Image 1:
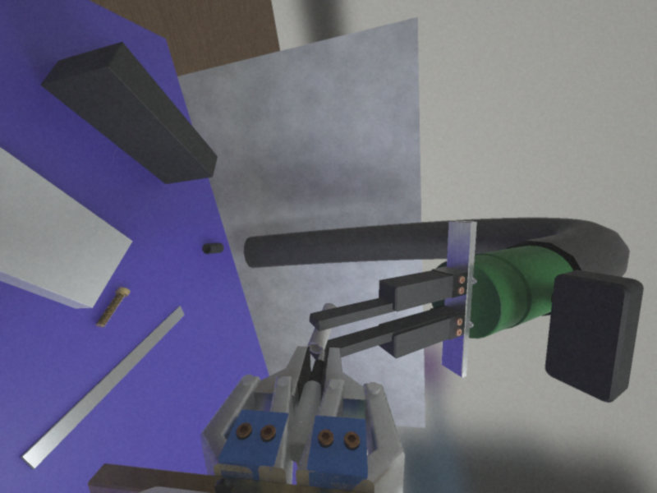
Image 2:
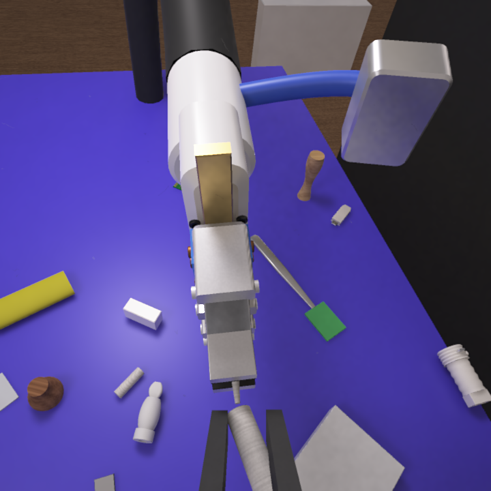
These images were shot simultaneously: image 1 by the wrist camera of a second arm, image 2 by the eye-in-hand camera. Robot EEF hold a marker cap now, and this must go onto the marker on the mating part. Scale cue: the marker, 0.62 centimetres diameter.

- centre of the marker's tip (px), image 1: [322, 350]
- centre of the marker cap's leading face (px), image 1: [315, 348]
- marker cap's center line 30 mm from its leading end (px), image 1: [330, 308]
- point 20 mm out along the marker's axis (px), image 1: [328, 329]
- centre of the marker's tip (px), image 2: [237, 403]
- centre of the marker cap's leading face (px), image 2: [237, 411]
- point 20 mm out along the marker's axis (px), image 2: [244, 468]
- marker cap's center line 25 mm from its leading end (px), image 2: [266, 485]
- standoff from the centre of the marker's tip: 1.9 mm
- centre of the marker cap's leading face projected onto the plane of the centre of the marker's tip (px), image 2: [237, 406]
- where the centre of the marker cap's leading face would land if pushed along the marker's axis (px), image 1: [314, 350]
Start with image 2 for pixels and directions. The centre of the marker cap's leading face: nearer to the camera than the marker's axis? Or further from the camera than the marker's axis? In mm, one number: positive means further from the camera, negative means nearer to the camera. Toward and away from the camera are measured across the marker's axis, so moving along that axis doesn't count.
4.3
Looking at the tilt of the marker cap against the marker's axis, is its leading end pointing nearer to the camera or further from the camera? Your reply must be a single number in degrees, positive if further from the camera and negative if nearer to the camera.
9
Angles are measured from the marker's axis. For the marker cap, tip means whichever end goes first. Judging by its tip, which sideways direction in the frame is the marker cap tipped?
Left
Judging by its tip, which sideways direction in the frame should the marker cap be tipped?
Right
